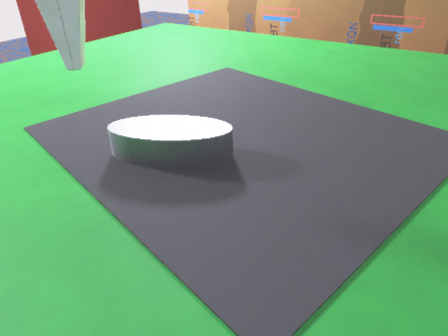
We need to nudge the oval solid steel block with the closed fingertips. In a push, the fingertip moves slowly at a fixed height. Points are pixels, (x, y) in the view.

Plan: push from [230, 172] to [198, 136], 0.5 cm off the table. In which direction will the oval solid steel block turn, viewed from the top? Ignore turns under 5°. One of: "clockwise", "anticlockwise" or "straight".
anticlockwise
